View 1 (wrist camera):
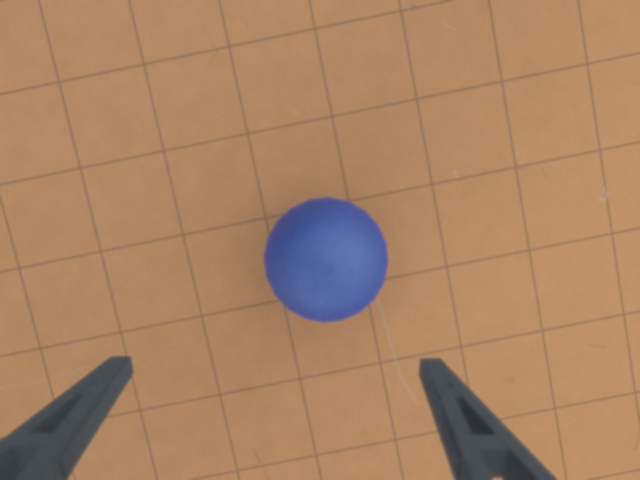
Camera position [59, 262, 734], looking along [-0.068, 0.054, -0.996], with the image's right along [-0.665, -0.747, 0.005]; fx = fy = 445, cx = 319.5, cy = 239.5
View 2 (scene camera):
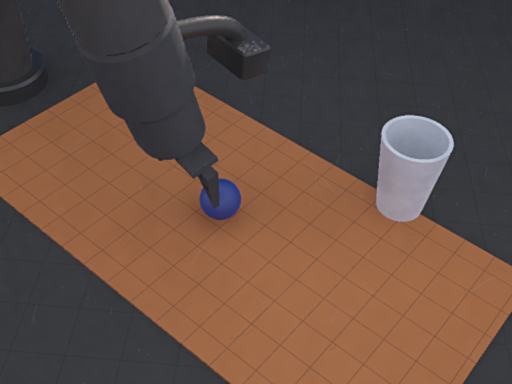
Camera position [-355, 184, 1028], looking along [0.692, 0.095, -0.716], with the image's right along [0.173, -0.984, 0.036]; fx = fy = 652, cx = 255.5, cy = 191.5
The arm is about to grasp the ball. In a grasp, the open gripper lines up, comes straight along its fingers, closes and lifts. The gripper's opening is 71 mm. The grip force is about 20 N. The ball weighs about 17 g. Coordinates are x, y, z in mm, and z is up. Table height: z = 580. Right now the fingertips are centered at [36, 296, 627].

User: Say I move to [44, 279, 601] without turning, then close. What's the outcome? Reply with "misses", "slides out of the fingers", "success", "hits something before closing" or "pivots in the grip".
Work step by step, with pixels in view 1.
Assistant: Open fingertips: [190, 274] and [424, 276]
Their height above the table: 21 mm
Way in: clear.
The fingers overlap it by 16 mm from their tips.
Width at the pads: 36 mm
Once gripped, the pads press on it about 15° from head-on.
Weight: about 17 g
Center of mass: [326, 259]
The pads can hold that.
Answer: success

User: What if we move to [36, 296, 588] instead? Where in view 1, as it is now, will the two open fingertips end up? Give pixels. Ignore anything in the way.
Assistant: [181, 321] and [392, 322]

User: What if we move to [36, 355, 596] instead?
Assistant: [40, 447] and [259, 448]

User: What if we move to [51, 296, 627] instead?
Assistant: [90, 320] and [380, 322]

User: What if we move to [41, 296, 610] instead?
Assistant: [144, 329] and [393, 331]
